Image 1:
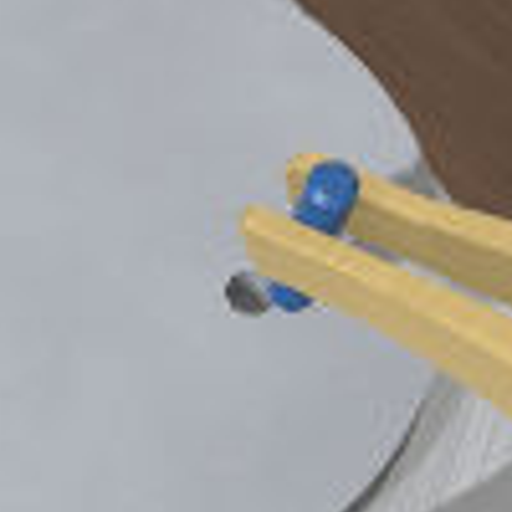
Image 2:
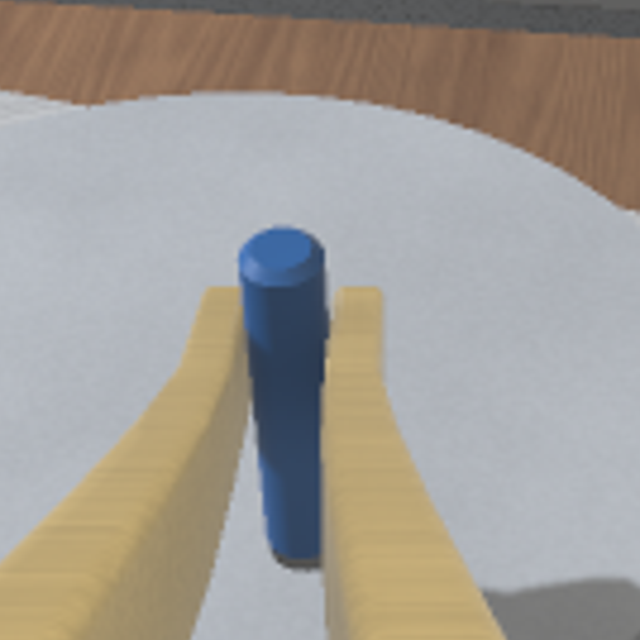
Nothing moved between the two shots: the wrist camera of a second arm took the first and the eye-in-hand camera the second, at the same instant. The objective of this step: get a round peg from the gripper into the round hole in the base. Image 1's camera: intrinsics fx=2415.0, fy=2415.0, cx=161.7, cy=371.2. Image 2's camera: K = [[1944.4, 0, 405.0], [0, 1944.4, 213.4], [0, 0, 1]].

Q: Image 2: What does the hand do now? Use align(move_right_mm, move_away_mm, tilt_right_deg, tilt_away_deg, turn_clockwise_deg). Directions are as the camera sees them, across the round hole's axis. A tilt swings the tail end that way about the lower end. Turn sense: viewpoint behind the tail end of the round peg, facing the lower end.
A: align(0.3, 5.1, 1, 6, 0)
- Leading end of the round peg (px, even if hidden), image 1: (290, 292)
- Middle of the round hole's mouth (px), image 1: (250, 292)
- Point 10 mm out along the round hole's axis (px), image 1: (257, 251)
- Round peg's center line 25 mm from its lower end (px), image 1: (328, 197)
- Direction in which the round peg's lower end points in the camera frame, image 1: [-0.11, 0.37, 0.92]
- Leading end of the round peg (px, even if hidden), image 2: (304, 535)
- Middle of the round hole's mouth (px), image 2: (307, 543)
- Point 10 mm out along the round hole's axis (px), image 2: (303, 449)
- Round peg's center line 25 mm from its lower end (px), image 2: (284, 292)
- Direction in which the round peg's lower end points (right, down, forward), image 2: [0.02, 0.74, 0.67]
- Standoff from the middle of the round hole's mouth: 6.1 mm
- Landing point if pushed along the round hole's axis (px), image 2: (306, 592)
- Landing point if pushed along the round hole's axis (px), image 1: (286, 316)
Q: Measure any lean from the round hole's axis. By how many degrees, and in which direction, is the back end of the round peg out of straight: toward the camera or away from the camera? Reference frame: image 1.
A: 3.8°, toward the camera
